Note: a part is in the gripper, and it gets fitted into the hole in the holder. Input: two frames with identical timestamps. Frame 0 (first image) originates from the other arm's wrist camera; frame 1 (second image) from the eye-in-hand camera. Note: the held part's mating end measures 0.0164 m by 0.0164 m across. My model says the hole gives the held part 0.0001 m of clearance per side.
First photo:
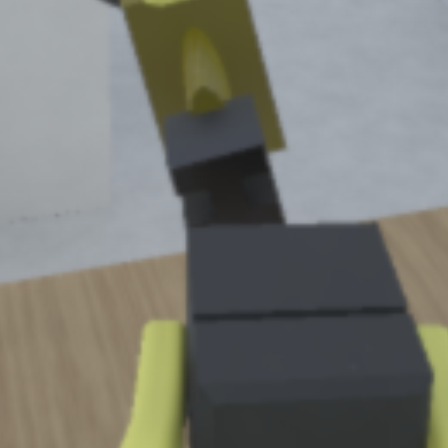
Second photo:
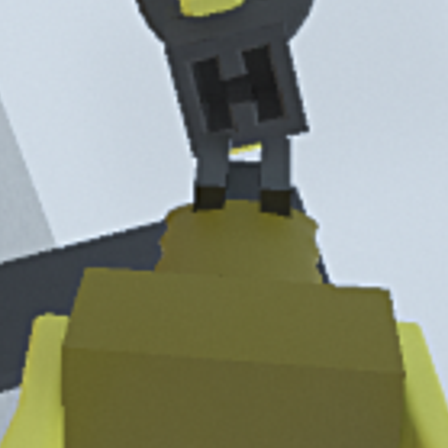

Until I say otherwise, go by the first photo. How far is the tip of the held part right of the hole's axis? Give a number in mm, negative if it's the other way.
-4.7
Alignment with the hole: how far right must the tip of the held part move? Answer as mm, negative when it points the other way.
+4.7
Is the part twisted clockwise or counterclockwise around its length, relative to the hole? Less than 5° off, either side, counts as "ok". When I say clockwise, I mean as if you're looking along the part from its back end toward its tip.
Clockwise
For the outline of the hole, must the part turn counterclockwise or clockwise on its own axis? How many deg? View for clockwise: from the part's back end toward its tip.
Counterclockwise, 15°
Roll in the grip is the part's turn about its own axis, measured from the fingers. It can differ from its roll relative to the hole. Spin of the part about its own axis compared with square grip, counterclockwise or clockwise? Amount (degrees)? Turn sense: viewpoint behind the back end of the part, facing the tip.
0°
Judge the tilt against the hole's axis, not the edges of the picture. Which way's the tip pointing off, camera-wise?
Toward the camera.
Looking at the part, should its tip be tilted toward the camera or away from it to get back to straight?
away
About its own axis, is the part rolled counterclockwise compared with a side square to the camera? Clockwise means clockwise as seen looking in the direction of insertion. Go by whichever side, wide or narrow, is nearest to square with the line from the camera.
No
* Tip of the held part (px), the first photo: (228, 198)
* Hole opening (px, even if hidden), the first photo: (278, 303)
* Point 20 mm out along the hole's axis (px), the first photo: (262, 223)
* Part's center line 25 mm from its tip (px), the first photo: (216, 136)
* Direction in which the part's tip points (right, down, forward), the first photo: [0.10, 0.26, -0.96]
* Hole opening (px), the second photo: (237, 91)
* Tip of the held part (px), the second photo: (244, 173)
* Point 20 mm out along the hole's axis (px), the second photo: (241, 130)
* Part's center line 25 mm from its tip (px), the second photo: (239, 244)
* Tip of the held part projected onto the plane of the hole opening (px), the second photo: (237, 112)
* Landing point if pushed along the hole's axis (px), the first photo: (245, 310)
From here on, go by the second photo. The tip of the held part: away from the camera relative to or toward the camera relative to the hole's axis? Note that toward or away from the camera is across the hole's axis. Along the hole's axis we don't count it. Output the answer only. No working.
Away
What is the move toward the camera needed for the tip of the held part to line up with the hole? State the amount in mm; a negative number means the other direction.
+4.7
